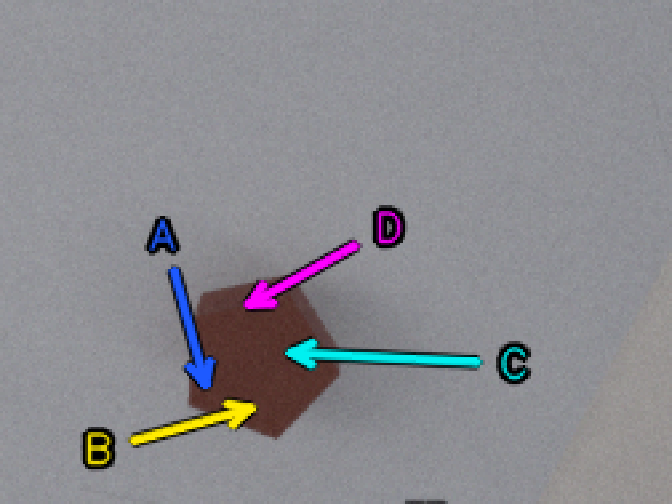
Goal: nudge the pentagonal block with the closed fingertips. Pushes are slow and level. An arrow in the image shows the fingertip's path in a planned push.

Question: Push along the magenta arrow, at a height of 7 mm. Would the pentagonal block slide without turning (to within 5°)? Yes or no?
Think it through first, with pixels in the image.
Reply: The push goes from (354, 245) to (249, 304).
In the image, it goes mostly left.
The center of mass is at (259, 353). Projected to the push's height, it's at (260, 349).
The push's line passes above the center of mass.
Pushing left, above the center of mass, turns it counterclockwise.
Answer: No
